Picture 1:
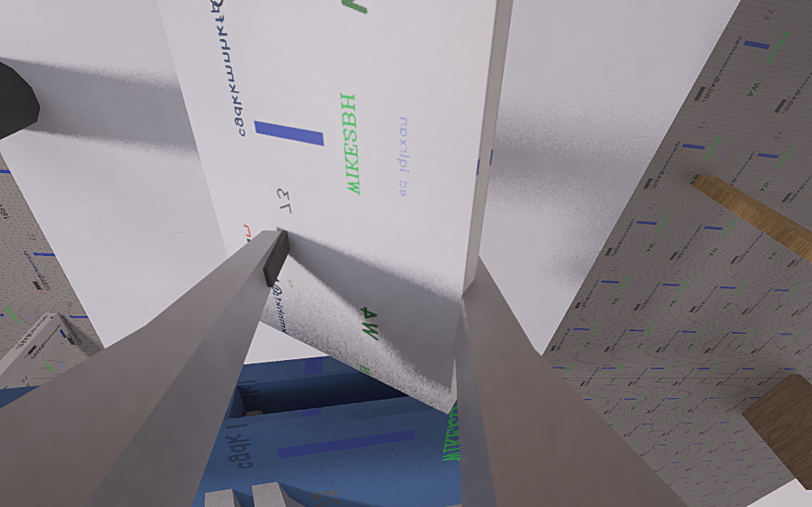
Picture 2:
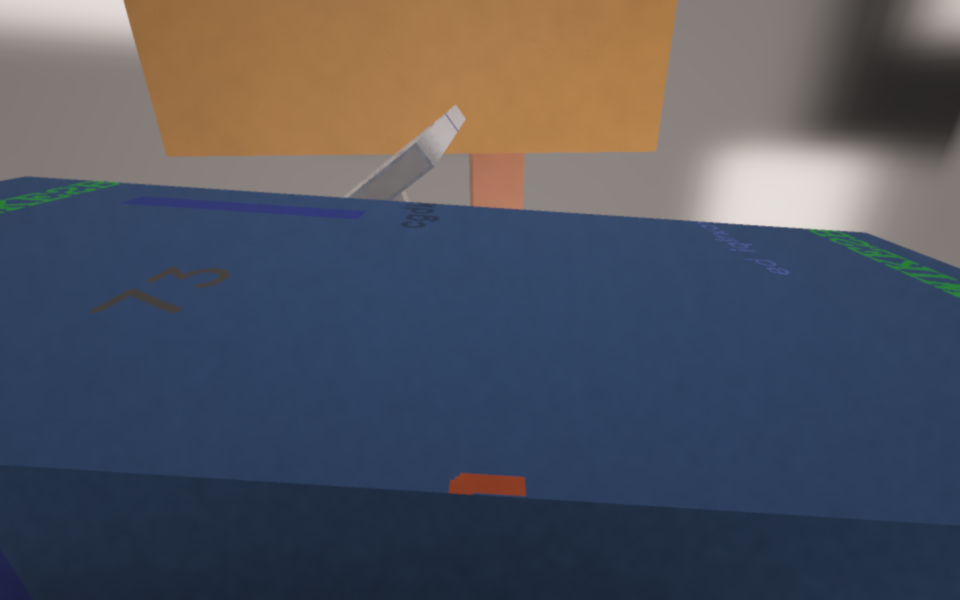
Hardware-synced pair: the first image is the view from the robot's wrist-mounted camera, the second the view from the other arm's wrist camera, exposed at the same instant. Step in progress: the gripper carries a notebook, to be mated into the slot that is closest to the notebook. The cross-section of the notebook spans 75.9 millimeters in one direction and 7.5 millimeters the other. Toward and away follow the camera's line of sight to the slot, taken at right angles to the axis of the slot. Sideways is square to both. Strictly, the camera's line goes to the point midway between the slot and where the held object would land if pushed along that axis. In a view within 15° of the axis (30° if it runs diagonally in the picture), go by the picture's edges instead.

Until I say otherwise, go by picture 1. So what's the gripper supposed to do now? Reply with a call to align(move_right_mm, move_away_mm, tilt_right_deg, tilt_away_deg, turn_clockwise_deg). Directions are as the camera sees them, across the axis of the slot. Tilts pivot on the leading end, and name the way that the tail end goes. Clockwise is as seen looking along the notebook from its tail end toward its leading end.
align(5.5, 0.5, 1, -4, -40)
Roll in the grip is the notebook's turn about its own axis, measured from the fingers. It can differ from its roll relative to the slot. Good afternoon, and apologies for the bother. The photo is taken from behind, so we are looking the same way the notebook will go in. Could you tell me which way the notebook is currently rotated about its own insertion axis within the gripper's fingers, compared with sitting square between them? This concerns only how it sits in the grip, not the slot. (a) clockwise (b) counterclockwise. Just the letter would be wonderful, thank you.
a
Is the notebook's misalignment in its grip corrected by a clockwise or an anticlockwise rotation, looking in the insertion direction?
Anticlockwise
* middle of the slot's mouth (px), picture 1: (359, 385)
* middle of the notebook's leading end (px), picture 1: (339, 348)
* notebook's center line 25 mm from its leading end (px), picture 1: (331, 280)
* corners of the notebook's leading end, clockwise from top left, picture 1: (243, 313), (261, 301), (459, 393), (448, 414)
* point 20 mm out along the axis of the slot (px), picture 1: (357, 344)
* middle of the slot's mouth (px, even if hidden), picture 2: (271, 256)
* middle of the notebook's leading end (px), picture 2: (323, 235)
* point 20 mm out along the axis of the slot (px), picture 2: (304, 232)
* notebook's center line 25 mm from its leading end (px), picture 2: (350, 209)
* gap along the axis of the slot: 20 mm
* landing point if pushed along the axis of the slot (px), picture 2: (294, 259)
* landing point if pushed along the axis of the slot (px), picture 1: (343, 388)
